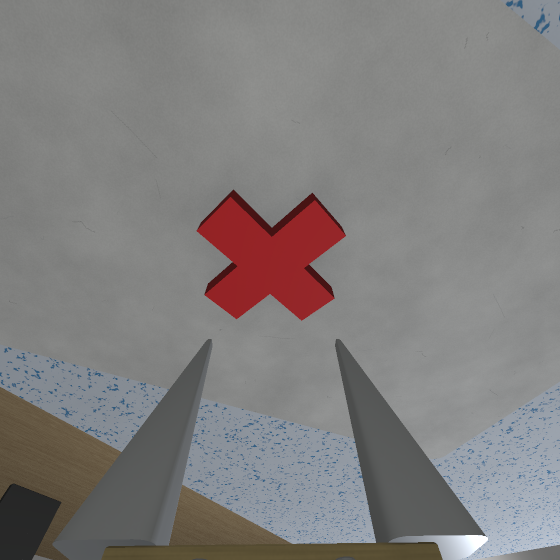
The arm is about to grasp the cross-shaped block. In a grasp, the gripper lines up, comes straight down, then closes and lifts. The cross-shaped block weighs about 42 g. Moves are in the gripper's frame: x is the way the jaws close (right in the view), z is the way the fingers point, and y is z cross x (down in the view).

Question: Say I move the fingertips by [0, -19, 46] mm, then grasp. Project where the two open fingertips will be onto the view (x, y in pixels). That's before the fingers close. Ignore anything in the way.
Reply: [223, 261] and [326, 261]

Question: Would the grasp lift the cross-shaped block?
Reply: Yes

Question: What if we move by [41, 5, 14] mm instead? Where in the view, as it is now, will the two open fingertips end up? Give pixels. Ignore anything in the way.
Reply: [295, 329] and [406, 330]

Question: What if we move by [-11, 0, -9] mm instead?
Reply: [183, 355] and [313, 355]
